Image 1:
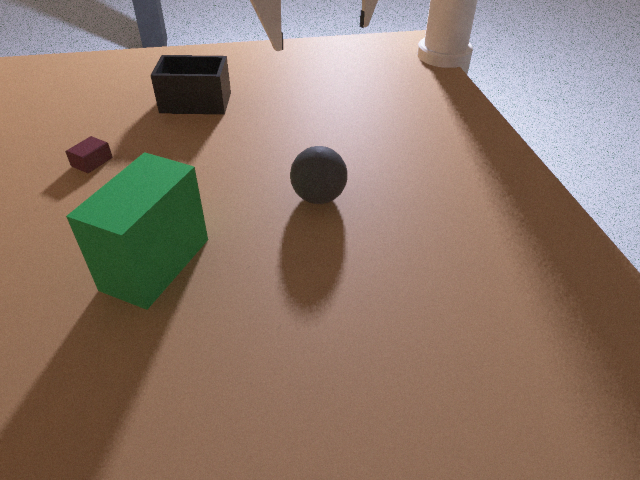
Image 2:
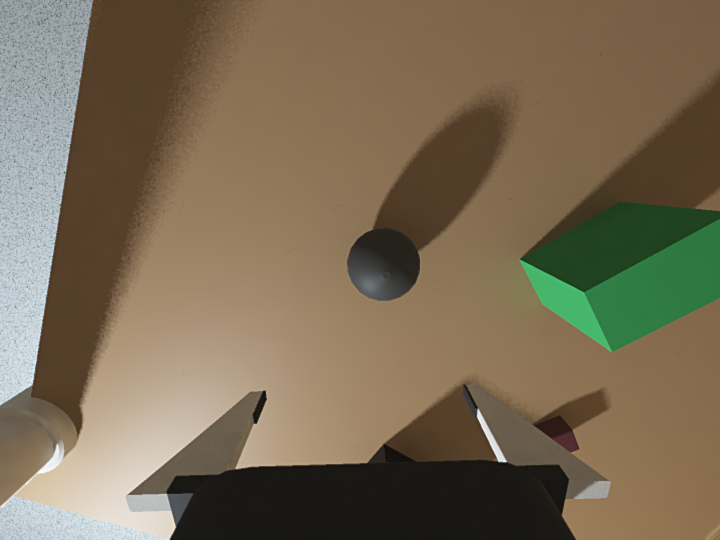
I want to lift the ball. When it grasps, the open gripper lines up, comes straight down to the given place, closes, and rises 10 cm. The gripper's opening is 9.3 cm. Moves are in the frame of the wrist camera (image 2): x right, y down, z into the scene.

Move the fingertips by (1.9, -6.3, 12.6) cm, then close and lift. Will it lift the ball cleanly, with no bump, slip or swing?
Yes

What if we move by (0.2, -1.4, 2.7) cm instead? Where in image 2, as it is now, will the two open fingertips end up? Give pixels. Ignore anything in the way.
(283, 351) and (449, 346)

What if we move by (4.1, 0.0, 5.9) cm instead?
(355, 359) and (496, 355)

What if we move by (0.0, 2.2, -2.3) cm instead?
(250, 472) and (482, 466)

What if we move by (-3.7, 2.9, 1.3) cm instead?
(201, 440) and (382, 435)
